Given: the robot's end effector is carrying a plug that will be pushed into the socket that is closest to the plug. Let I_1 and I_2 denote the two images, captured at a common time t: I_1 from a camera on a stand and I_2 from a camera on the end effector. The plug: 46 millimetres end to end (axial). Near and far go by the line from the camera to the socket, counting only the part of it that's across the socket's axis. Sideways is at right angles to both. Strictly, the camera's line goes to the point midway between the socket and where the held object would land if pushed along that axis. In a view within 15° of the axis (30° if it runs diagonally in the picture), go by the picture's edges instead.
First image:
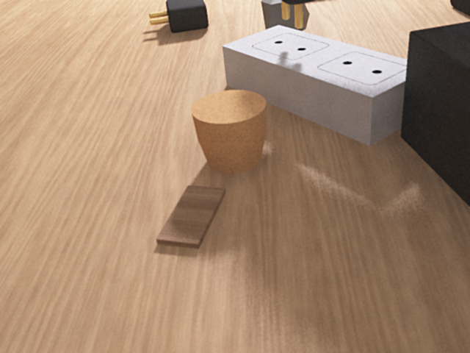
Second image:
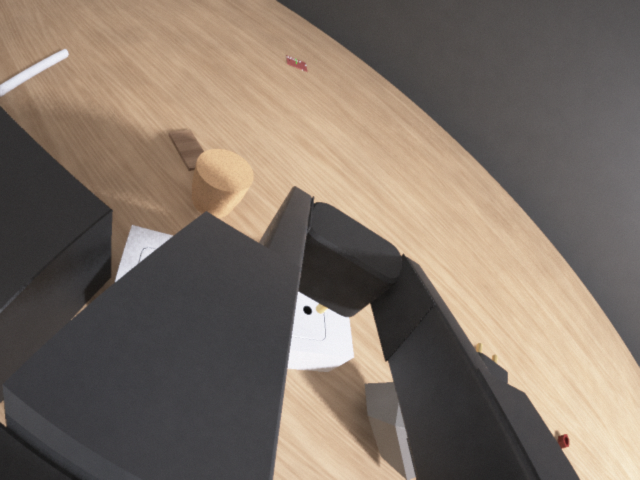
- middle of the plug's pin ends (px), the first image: (292,22)
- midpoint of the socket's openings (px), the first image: (289,45)
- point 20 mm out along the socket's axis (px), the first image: (288,10)
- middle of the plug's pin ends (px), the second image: (300,299)
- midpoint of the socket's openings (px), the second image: (289,306)
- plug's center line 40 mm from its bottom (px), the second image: (349,249)
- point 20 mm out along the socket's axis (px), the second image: (308,286)
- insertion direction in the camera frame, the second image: [-0.47, 0.57, 0.68]
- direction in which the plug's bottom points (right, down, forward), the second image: [-0.47, 0.57, 0.68]
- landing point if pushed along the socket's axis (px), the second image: (289,311)
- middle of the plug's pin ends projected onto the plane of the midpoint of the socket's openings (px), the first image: (293,44)

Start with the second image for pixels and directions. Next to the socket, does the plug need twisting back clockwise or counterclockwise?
counterclockwise

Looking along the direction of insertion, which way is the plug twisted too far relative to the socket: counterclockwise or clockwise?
clockwise

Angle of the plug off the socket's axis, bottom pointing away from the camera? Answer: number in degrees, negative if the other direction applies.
0

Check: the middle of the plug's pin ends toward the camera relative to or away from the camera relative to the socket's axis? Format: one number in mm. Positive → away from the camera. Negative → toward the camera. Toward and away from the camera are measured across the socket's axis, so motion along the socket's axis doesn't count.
-2

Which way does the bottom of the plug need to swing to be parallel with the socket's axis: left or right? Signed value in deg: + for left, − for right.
0
